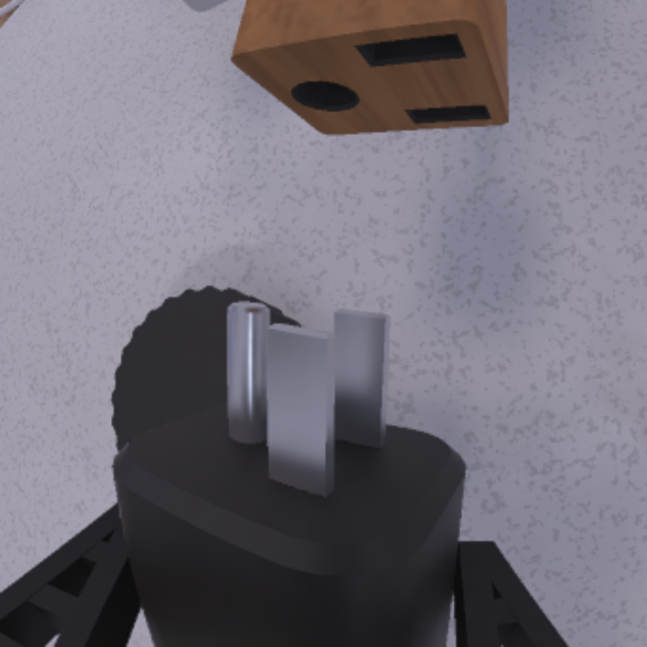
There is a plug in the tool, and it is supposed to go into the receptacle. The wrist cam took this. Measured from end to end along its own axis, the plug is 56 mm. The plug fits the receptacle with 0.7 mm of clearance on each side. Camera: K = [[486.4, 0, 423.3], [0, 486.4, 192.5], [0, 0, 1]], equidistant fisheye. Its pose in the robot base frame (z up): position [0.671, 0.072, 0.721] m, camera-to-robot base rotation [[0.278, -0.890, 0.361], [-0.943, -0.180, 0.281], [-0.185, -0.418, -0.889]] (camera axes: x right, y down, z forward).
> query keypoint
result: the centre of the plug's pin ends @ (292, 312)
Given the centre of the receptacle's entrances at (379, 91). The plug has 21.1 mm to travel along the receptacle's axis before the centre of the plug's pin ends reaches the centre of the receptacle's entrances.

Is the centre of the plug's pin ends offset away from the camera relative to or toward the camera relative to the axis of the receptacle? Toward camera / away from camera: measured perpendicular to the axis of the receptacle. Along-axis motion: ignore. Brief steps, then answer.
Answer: Tip at (292, 312), receptacle at (379, 91)
Gap along the axis ≈ 21.1 mm
Pushed straight in, it lands at (313, 123)
Its miss has a component of 39.6 px away from the camera
Scale that way ≈ 3.88 px/mm
Offset = 39.6 / 3.88 = 10.2 mm
Answer: Away

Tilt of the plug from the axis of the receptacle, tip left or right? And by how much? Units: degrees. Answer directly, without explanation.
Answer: 2 degrees left

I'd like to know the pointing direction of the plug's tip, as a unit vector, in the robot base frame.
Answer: [0.93, 0.15, 0.33]

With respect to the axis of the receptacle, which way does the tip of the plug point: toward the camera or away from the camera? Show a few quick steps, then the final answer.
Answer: If it were straight, the plug would be seen about 90° from end-on
It's seen about 100° from end-on
Its tail end leans 100 - 90 = 10° away from the camera, so its tip points toward the camera
Answer: Toward

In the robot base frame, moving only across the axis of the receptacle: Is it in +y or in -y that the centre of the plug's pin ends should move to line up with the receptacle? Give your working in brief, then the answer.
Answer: Move right ≈ 6.4 mm, along [0.24, -0.89, -0.39]
Move away from the camera ≈ -10.2 mm, along [0.07, 0.42, -0.91]
y: 6.4 × -0.89 + -10.2 × 0.42 = -10.0 mm
Answer: -y

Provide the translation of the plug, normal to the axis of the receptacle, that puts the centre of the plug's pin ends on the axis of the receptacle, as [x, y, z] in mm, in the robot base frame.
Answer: [0.8, -9.9, 6.8]
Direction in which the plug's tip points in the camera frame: [0.05, -0.99, 0.09]
